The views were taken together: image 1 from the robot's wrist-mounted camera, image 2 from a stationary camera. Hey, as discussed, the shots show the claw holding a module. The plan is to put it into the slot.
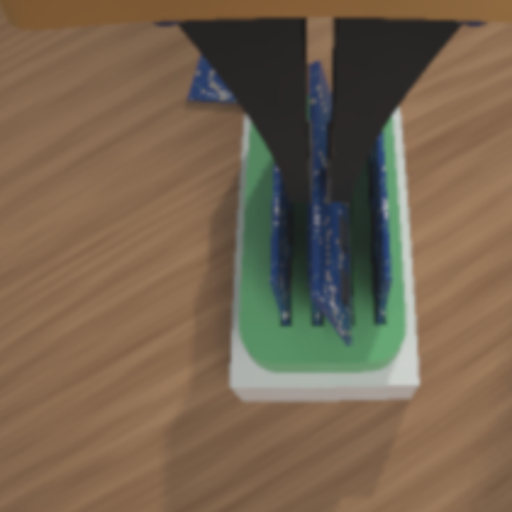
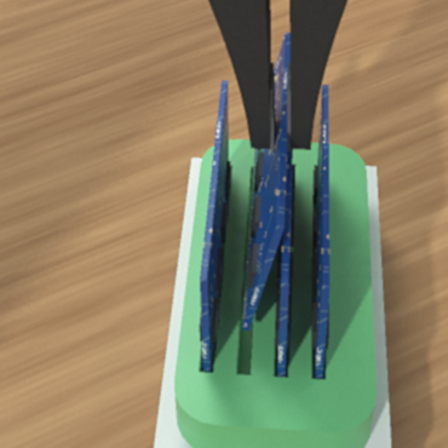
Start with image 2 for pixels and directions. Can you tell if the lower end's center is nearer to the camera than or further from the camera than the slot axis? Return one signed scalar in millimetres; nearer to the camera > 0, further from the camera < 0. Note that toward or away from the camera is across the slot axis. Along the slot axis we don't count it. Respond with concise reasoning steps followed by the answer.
Image 2: lower end at (252, 224), slot at (251, 261)
Image 1: lower end at (347, 236), slot at (346, 218)
Let g be the gap along the axis, d the offset away from image 2's camera, and s the offset to the right in image 2
s ≈ 0.2 mm
In image 2 it looks 8.8 mm out along the axis: 0.62 g + 0.78 d = 8.8
In image 1 it looks -4.8 mm out along the axis: 0.44 g - 0.9 d - 0.07 s = -4.8
Solving: g = 4.6 mm, d = 7.6 mm
=> -7.6
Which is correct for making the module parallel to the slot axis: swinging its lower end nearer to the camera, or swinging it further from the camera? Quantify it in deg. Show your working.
Lower end at (252, 224)
30 mm back along its center line: (277, 142)
If it were straight, that would be at (253, 138)
The difference has a component of 2.2 px nearer to the camera
At about 3.13 px/mm, that's 2.2 / 3.13 = 0.7 mm
Its top leans asin(0.7 / 30) = 1° that way, so its lower end points further from the camera
=> 1° nearer
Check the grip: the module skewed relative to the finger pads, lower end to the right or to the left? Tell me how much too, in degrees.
13° left
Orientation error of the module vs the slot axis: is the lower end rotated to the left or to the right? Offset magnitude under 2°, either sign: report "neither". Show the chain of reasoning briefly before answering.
Lower end at (252, 224)
30 mm back along its center line: (277, 142)
If it were straight, that would be at (253, 138)
The difference has a component of 24.8 px to the right
At about 4.37 px/mm, that's 24.8 / 4.37 = 5.7 mm
Its top leans asin(5.7 / 30) = 11° that way, so its lower end points to the left
=> Left
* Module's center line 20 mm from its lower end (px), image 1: (332, 202)
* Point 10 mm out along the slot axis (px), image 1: (346, 202)
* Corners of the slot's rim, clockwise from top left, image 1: (339, 127), (348, 127), (354, 325), (343, 325)
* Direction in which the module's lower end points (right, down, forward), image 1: [0.19, 0.44, 0.88]
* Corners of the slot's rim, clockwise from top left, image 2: (251, 167), (262, 167), (250, 374), (237, 373)
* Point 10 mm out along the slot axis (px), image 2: (251, 234)
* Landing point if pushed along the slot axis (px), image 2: (252, 236)
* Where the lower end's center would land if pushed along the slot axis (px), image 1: (347, 243)
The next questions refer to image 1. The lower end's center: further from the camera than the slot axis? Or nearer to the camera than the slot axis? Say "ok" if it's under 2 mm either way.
Nearer
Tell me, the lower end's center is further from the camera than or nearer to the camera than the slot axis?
Nearer
